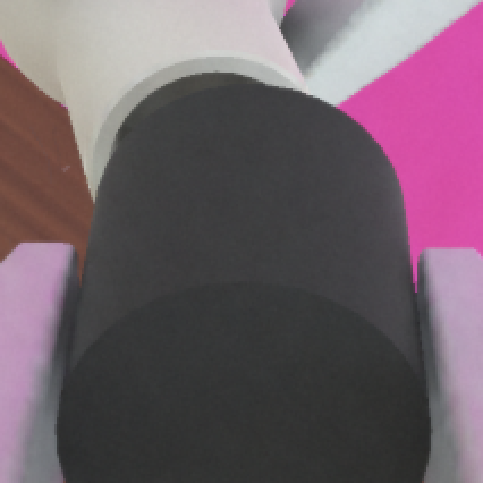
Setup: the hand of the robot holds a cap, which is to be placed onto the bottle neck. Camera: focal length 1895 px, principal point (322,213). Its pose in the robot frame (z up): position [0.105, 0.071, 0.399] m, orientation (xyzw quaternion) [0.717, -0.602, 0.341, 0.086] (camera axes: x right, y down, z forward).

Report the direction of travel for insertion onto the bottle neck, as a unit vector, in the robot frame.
[0.79, -0.10, -0.60]
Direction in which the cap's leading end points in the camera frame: [-0.02, -0.49, 0.87]
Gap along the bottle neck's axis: 9.5 mm
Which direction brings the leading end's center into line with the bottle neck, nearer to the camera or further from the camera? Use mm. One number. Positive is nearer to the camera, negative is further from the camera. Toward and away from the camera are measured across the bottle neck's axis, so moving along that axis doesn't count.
0.5
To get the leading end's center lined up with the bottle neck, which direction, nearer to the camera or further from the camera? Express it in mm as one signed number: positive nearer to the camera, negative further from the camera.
0.5
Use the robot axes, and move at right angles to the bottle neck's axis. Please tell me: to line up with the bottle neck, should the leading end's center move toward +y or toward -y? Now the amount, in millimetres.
+y, 1.3 mm
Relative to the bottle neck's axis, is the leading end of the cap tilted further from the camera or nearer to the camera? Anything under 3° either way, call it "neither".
Further
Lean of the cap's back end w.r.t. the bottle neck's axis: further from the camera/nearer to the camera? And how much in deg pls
Nearer, 7°
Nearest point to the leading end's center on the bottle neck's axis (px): (231,223)
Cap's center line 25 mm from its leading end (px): (244,415)
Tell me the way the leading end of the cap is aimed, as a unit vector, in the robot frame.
[0.79, -0.32, -0.53]
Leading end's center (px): (250,223)
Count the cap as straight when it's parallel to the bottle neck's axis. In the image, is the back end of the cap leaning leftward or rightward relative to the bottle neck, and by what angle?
Leftward, 11°
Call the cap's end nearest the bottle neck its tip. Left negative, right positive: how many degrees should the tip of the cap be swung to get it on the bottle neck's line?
-11°
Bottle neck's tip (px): (207,160)
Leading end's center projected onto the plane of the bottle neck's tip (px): (225,159)
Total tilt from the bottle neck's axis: 13°
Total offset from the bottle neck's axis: 1.4 mm
